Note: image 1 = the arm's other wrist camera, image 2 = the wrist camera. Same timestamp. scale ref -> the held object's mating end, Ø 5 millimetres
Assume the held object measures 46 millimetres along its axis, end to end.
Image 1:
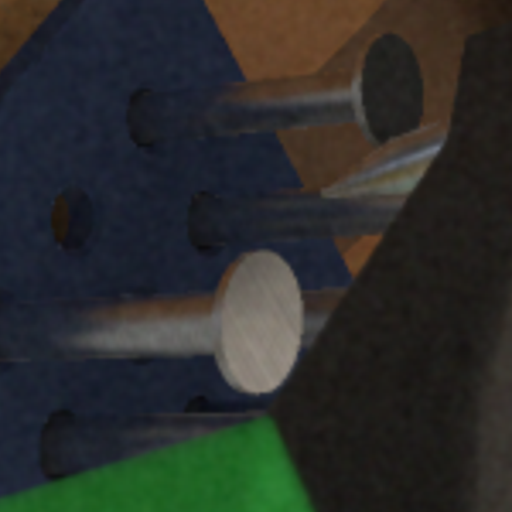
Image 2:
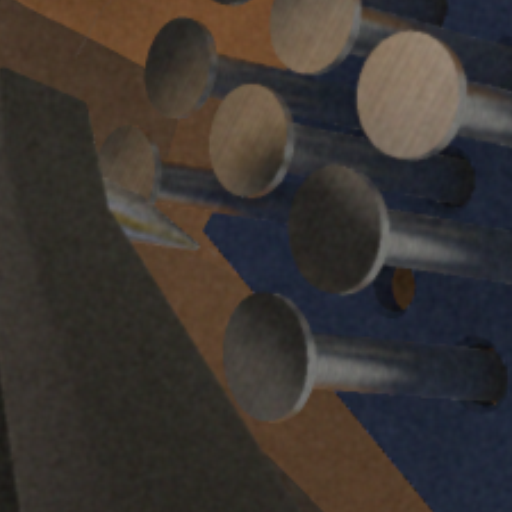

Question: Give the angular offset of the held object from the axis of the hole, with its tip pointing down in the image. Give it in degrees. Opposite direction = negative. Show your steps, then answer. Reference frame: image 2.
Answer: Tip at x=197, y=247
10 mm back along its center line: x=111, y=207
If it were straight, that would be at x=121, y=236
The difference has a component of 28.0 px up in the image
At about 10.21 px/mm, that's 28.0 / 10.21 = 2.7 mm
Its tail end leans asin(2.7 / 10) = 16° that way, so its tip points down in the image
Answer: 16
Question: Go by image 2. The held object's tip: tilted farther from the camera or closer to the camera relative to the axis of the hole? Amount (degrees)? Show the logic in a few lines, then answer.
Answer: If it were straight, the held object would be seen about 49° from end-on
It's seen about 71° from end-on
Its tail end leans 71 - 49 = 22° farther from the camera, so its tip points closer to the camera
Answer: 22° closer
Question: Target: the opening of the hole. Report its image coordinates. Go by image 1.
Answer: x=78, y=217
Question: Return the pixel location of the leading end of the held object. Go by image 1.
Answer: x=322, y=194
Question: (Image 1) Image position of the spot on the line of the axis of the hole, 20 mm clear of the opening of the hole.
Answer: x=243, y=204
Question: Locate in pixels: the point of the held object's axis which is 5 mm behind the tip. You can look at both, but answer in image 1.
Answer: x=373, y=175
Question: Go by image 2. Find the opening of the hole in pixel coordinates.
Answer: x=389, y=283
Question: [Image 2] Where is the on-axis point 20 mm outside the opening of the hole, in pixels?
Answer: x=259, y=266
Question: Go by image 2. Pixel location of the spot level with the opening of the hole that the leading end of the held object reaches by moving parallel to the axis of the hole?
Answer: x=384, y=273
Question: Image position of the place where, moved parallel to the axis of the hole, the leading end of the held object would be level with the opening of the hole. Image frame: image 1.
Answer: x=86, y=212
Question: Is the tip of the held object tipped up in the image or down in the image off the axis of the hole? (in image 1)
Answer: Down
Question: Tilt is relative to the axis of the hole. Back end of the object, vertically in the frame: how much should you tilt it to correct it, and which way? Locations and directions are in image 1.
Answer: 15°, down
